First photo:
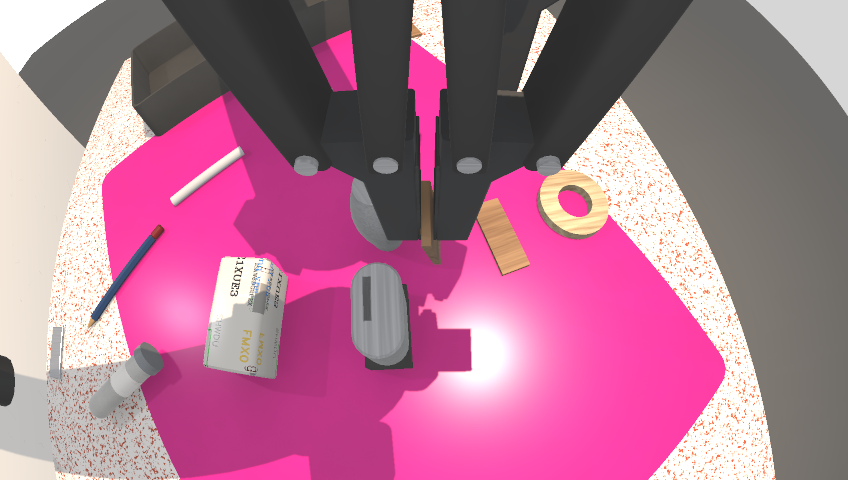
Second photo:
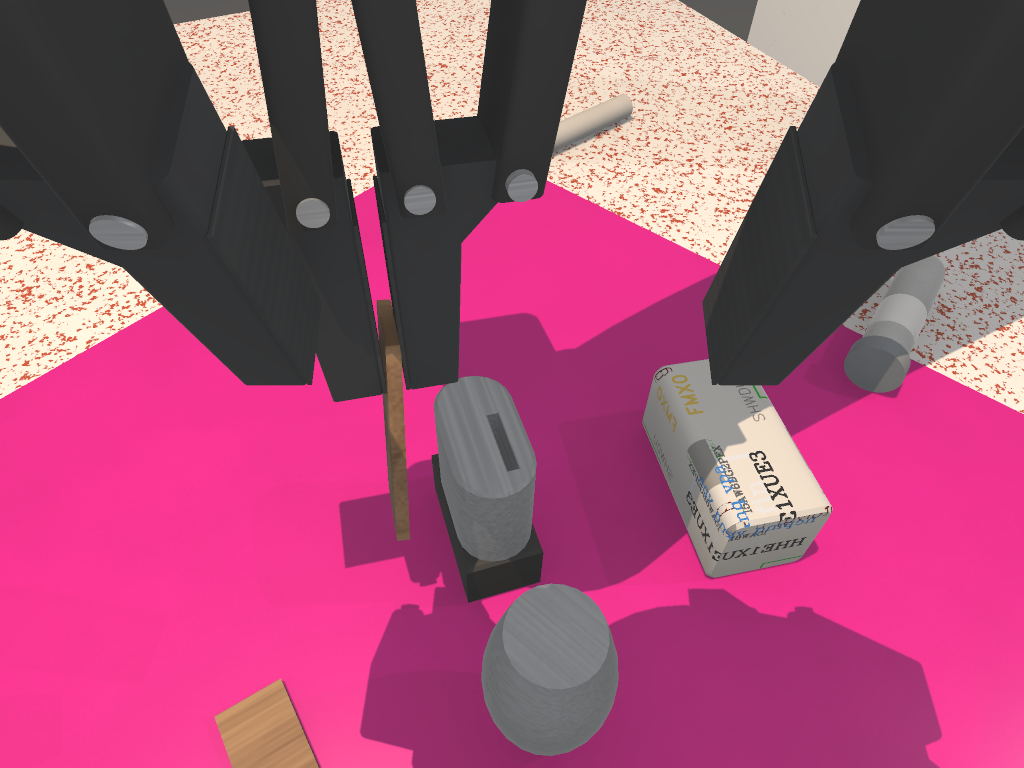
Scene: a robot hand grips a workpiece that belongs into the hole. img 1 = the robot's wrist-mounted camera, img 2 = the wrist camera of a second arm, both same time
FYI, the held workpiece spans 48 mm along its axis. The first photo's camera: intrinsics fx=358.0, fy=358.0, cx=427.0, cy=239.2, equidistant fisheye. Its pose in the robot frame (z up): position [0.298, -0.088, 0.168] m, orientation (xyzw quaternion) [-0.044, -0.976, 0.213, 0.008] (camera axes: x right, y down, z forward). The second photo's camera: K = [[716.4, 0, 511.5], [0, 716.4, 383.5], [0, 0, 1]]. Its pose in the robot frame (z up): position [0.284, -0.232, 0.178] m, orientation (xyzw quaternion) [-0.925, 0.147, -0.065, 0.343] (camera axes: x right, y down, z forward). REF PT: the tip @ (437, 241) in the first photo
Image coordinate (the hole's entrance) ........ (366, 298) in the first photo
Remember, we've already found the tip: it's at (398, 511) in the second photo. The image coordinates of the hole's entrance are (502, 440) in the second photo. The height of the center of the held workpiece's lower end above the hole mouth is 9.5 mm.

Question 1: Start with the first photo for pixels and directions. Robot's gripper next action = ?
Swing the workpiece's top 8° right and 13° to the far side, pivoting on its tip. Twist it 4° counterclockwise, as seen from its top. Move the workpiece 32 mm left and 14 mm to the near side. Then slide it straight in.
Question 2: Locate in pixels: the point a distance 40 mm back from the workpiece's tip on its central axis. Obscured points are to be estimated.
(428, 219)
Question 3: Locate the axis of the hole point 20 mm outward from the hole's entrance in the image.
(357, 283)
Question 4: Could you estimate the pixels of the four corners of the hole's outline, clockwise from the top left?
(362, 276), (370, 276), (371, 320), (363, 320)
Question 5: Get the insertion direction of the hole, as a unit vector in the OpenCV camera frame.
[0.00, 0.42, 0.91]
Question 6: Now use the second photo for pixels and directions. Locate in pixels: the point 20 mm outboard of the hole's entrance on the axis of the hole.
(503, 390)
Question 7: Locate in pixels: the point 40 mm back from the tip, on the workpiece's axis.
(390, 358)
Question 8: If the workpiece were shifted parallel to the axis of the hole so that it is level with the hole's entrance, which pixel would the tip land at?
(402, 532)
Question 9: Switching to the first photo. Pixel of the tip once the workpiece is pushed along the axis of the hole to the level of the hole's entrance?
(436, 251)
